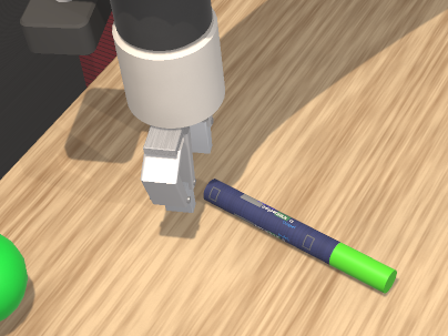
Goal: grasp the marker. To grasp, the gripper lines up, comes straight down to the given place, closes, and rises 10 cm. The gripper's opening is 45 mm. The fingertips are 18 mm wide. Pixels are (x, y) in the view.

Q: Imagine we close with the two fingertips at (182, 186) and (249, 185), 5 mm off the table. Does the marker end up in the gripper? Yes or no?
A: No
